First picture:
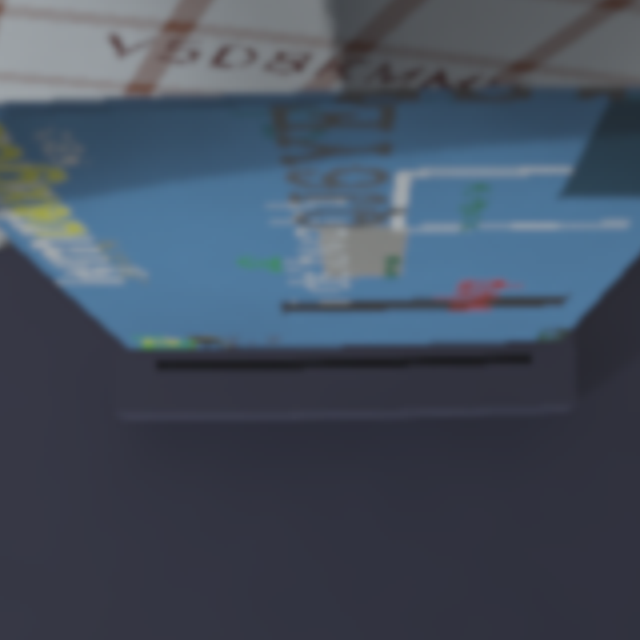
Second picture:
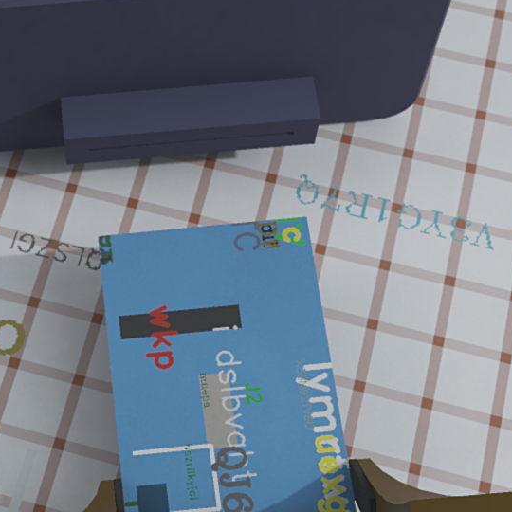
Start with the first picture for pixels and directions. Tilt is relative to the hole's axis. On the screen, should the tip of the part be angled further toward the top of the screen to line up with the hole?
Yes
